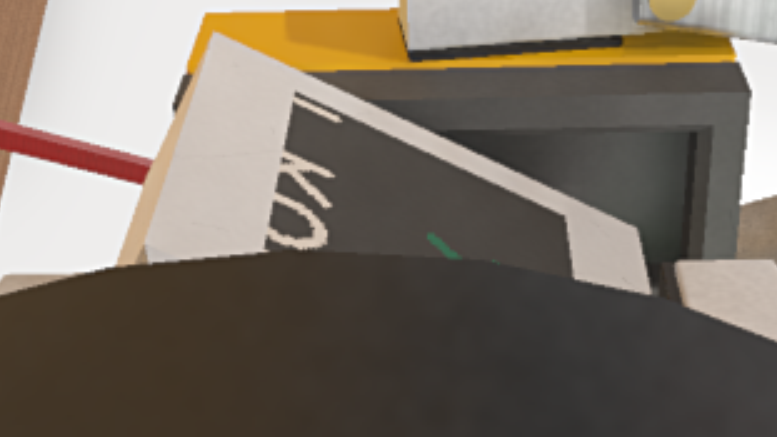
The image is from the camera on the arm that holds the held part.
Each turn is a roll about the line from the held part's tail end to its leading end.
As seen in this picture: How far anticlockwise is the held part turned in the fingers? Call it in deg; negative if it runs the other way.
-29

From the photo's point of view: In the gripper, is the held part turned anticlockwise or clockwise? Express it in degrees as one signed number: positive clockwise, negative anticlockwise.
29

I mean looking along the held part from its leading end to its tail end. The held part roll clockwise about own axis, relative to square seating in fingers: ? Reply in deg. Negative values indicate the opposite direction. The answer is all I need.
-29
